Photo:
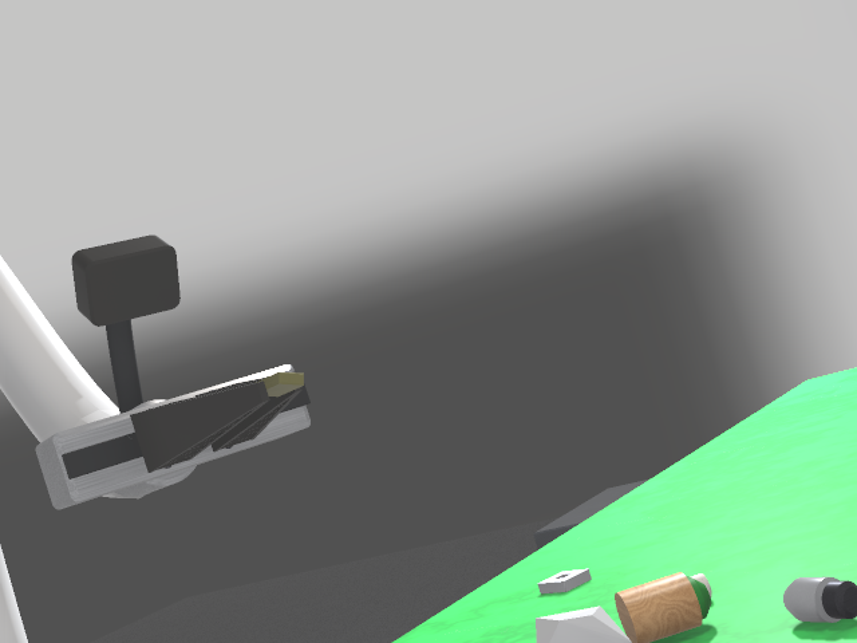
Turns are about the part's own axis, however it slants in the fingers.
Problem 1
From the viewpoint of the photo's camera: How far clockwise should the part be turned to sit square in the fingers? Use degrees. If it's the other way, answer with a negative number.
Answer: -19
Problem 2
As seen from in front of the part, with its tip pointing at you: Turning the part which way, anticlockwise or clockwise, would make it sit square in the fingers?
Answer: Anticlockwise
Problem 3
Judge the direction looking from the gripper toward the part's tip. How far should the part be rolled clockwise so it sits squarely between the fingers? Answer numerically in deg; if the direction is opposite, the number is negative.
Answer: 19
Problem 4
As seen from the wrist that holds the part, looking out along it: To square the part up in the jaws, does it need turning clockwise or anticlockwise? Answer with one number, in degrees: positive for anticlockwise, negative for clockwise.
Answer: -19
